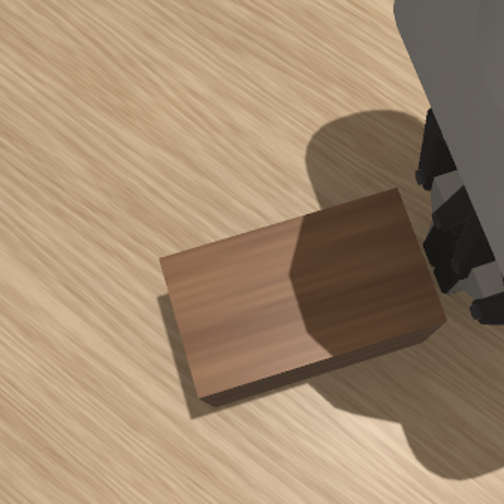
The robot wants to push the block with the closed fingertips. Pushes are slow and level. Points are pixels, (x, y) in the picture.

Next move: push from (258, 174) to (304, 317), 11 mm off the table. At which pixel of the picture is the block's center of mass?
(301, 303)

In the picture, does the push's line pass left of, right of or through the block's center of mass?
Through it

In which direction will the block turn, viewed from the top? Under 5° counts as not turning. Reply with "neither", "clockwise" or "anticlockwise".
neither
